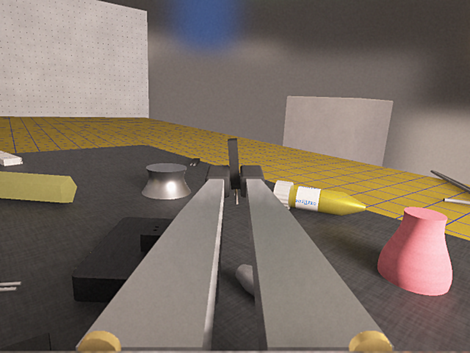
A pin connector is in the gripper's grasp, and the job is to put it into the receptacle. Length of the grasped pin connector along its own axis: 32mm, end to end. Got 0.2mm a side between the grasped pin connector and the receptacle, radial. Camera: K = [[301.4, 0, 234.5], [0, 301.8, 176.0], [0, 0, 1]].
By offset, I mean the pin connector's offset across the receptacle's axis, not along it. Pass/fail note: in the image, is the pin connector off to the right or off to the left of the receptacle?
Off to the right
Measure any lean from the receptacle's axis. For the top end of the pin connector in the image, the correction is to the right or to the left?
right
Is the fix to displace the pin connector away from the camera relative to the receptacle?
No
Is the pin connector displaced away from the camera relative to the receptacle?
Yes
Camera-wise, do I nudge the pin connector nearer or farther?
nearer
